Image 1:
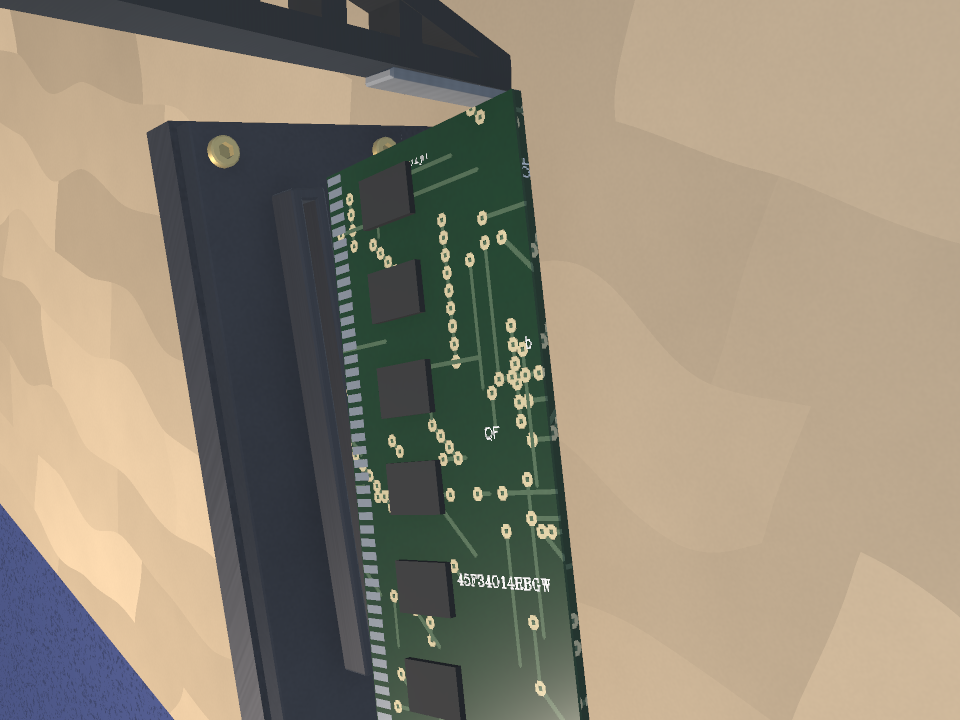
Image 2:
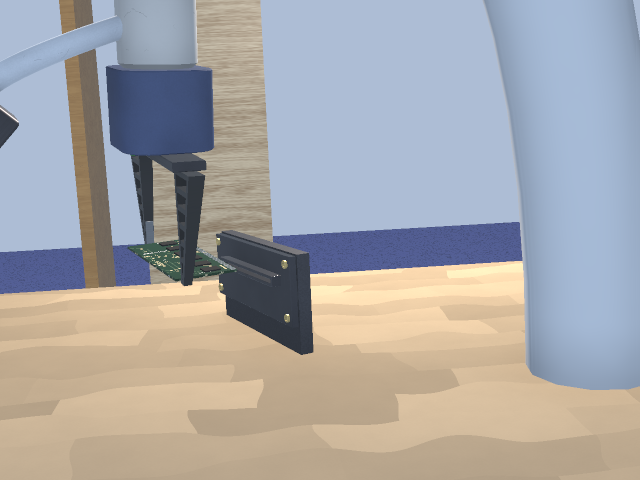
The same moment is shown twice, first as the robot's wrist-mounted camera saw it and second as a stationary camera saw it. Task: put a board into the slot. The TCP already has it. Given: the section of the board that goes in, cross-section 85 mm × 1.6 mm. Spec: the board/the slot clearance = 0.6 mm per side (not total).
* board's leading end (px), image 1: (355, 447)
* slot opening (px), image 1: (345, 432)
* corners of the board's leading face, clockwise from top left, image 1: (327, 190), (335, 191), (384, 712), (376, 715)
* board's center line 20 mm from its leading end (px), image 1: (436, 439)
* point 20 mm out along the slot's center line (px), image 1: (412, 432)
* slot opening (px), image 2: (243, 271)
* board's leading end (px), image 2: (209, 254)
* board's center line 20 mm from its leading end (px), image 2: (182, 258)
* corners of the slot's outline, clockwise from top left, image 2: (221, 260), (269, 279), (269, 283), (221, 263)
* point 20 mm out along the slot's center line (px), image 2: (217, 275)
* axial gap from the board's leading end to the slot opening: 25.5 mm
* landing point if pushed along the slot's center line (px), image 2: (242, 249)
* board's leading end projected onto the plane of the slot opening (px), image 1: (271, 445)
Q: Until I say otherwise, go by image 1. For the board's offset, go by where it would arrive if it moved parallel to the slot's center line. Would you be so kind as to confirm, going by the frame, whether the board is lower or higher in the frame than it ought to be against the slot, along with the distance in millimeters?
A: Lower, 2.5 mm
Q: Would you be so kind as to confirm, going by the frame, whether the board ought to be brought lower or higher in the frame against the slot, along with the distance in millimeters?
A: Higher, 2.5 mm
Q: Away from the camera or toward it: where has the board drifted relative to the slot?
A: Toward it
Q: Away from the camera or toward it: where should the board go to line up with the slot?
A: Away from it
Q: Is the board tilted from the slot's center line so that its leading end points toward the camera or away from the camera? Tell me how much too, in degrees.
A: away, 1°
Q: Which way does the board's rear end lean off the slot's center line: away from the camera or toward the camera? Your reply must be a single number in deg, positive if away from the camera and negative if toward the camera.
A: -1
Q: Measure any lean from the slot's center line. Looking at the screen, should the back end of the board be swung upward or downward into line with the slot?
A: downward
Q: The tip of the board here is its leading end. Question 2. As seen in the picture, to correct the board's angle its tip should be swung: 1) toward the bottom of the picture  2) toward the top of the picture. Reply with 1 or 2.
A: 2
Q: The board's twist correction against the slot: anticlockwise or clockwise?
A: The twist correction is anticlockwise.
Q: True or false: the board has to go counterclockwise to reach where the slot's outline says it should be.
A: True.
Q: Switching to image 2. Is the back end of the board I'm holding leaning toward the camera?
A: Yes.
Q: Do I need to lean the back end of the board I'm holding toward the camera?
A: No.
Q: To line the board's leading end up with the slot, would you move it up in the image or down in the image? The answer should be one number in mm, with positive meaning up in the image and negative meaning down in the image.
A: -15.2
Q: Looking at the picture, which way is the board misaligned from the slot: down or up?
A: Up
